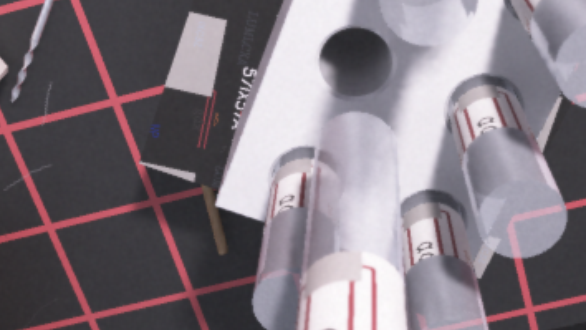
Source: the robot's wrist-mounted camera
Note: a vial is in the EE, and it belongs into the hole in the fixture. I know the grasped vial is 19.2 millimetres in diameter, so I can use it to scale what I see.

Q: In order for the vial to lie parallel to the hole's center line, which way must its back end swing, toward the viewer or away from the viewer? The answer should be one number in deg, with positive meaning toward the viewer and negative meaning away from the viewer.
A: 5
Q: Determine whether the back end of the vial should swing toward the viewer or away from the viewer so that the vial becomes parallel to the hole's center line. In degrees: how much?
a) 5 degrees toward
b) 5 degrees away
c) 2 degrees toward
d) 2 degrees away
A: a
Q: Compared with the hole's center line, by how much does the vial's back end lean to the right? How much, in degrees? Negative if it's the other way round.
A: -1
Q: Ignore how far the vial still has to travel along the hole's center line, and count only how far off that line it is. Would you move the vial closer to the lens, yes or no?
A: Yes
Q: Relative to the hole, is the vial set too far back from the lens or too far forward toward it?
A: Too far back from the lens, 7 mm.
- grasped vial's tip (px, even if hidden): (356, 146)
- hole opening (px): (355, 63)
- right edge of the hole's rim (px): (392, 63)
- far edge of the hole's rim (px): (356, 97)
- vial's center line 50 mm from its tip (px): (352, 283)
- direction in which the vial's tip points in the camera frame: [0.02, -0.45, 0.89]
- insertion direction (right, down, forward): [0.00, -0.37, 0.93]
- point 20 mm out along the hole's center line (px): (356, 92)
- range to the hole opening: 24.2 cm
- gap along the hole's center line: 36 mm
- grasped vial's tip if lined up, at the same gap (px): (356, 117)
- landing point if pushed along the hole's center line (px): (355, 88)
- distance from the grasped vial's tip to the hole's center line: 7 mm
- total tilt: 5 degrees
